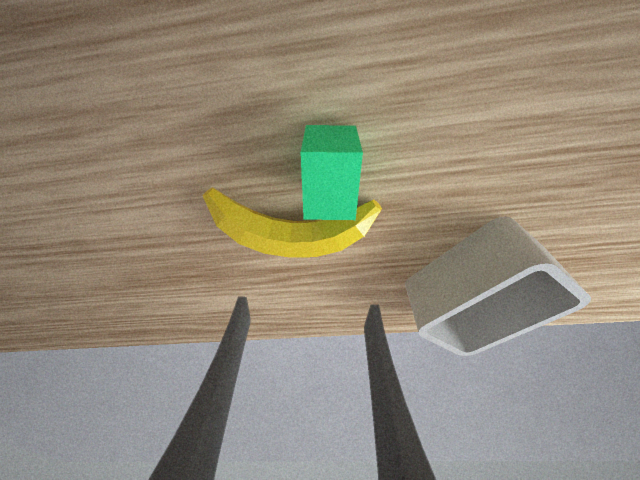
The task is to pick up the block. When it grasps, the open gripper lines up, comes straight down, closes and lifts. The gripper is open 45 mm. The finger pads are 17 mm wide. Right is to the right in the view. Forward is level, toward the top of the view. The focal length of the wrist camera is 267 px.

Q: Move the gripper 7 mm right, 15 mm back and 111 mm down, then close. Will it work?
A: Yes
